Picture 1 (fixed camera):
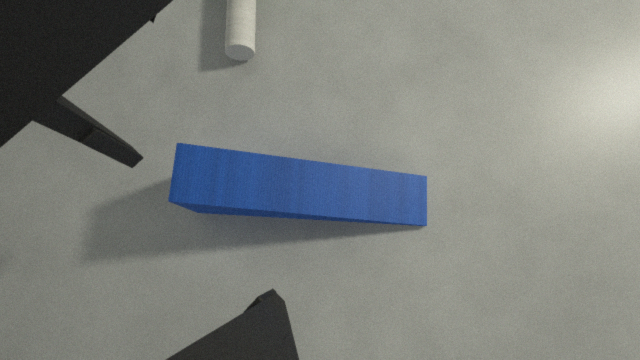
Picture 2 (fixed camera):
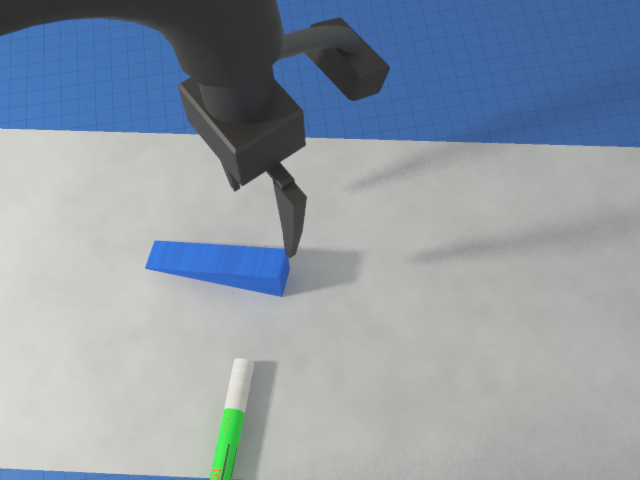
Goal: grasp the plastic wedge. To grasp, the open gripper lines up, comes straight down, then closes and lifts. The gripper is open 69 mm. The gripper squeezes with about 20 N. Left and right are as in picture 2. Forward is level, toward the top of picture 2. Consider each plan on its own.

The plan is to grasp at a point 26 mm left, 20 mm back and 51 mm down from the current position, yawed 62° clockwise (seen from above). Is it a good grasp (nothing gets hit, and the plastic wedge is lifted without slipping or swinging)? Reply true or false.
true

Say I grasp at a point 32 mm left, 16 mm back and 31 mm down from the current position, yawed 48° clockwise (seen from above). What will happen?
The fingers miss it, and close on air.

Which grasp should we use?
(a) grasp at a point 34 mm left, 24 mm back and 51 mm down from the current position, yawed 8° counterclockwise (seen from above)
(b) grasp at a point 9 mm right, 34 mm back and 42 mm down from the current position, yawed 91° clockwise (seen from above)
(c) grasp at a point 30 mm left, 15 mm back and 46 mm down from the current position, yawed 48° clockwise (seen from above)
(c)

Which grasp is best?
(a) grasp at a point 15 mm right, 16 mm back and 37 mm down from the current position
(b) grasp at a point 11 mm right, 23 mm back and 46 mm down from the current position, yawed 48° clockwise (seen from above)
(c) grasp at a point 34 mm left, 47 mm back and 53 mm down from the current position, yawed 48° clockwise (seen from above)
(b)

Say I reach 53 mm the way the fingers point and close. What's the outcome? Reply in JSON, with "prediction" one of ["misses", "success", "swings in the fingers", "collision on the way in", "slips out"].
{"prediction": "slips out"}

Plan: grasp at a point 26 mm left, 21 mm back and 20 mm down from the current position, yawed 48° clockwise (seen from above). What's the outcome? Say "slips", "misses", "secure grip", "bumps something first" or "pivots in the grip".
misses

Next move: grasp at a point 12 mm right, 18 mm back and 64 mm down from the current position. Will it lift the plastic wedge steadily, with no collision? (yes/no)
no

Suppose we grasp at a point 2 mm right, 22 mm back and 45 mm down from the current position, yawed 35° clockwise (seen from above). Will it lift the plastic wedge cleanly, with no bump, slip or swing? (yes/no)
yes

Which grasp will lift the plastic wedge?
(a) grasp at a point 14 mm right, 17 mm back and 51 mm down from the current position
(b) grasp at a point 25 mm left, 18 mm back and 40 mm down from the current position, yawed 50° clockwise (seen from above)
(b)
